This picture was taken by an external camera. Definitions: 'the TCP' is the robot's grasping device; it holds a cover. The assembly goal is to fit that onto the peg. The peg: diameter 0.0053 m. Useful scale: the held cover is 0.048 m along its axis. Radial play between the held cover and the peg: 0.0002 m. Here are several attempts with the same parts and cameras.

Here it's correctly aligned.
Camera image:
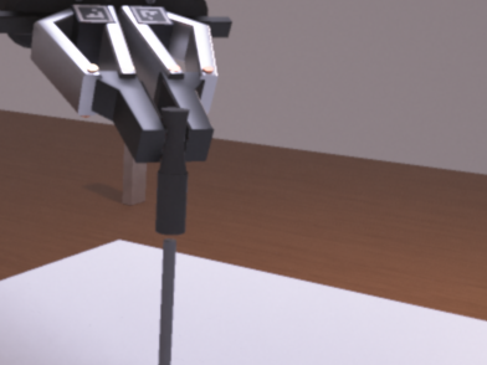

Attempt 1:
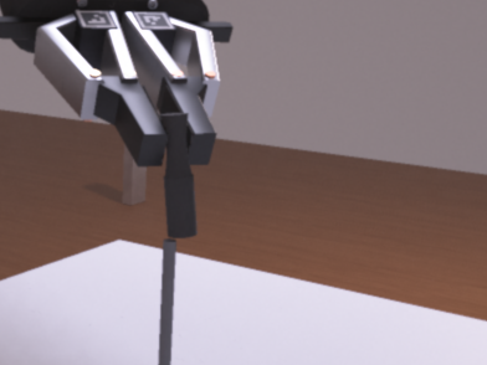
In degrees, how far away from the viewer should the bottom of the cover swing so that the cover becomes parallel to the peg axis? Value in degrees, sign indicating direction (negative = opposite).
3.2

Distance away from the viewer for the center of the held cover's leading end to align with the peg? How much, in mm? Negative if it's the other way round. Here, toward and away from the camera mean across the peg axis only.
-3.7

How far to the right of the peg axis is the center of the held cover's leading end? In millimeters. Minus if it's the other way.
4.9
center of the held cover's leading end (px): (182, 235)
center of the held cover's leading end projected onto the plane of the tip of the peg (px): (182, 238)
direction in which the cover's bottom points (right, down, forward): [0.07, 0.98, 0.17]

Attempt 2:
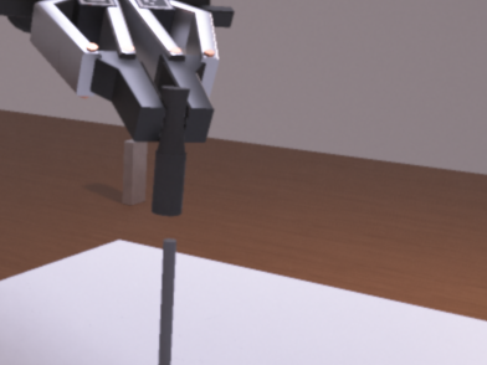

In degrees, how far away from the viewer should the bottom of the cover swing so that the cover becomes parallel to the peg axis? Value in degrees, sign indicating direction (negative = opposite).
0.7

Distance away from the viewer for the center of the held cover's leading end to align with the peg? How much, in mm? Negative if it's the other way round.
3.8

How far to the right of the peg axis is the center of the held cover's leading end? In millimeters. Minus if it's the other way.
-1.8
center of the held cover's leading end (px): (166, 212)
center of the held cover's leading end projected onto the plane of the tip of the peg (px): (165, 242)
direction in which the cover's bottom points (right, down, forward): [-0.07, 0.97, 0.22]

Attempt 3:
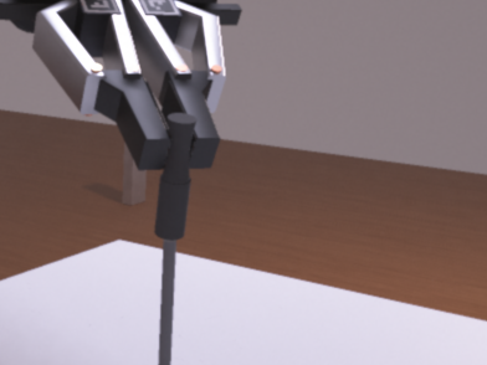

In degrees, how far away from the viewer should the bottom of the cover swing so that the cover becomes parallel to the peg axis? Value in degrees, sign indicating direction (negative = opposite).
-12.3

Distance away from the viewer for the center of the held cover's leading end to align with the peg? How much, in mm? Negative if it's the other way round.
1.1

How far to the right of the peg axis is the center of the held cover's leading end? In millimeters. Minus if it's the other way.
-0.3
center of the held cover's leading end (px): (169, 233)
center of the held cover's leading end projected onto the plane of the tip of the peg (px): (168, 241)
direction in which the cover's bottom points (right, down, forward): [-0.08, 0.89, 0.44]

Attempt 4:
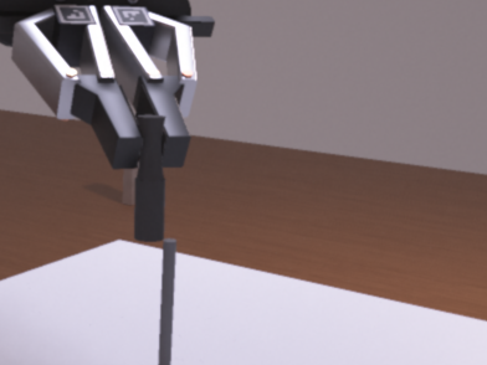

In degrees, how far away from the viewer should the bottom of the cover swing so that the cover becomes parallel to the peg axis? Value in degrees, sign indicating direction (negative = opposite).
3.0

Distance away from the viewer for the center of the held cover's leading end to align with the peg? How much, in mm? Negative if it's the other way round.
0.7

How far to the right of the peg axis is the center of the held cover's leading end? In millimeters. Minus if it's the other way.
-8.2
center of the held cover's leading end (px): (149, 238)
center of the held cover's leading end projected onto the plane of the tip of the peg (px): (148, 240)
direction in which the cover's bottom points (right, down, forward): [-0.02, 0.98, 0.18]

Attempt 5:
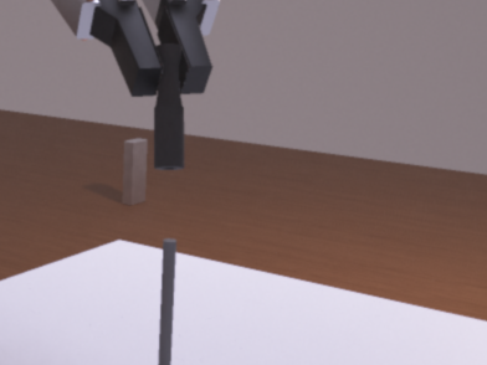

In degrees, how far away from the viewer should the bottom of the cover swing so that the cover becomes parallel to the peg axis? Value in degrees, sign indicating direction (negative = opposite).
17.0

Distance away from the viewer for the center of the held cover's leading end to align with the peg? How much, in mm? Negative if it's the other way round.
-3.8

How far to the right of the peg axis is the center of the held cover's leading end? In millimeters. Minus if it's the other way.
-1.5
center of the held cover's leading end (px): (169, 168)
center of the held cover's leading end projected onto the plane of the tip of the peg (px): (166, 237)
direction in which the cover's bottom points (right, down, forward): [0.00, 1.00, -0.06]

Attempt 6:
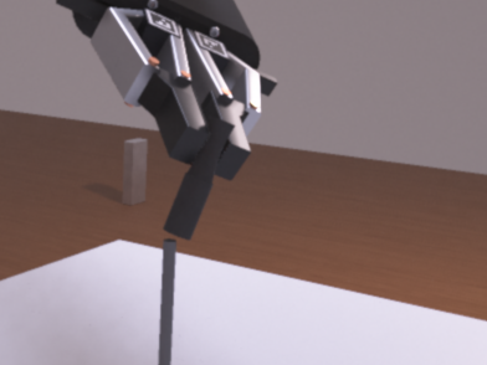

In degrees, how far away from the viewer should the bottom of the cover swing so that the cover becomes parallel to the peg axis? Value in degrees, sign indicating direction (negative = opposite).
8.8

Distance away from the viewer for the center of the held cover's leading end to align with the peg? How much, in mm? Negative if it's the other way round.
-1.0

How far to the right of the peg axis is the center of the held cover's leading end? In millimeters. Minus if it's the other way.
2.5
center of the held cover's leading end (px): (176, 234)
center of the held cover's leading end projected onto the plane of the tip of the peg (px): (176, 240)
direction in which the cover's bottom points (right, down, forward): [-0.37, 0.92, 0.09]

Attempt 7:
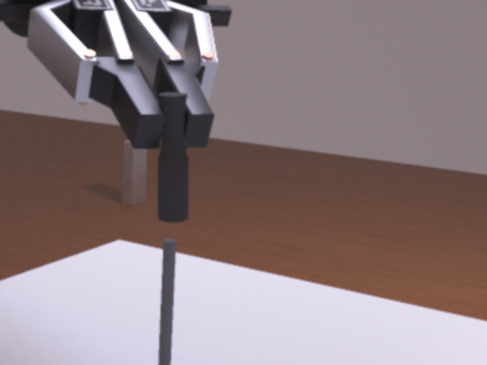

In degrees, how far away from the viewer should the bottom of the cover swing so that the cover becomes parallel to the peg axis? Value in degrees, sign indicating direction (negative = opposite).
-1.1

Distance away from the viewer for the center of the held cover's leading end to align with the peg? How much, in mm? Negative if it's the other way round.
4.2

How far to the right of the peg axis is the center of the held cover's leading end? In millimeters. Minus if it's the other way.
1.0
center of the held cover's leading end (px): (173, 218)
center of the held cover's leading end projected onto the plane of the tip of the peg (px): (172, 243)
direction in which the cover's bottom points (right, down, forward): [0.01, 0.97, 0.25]
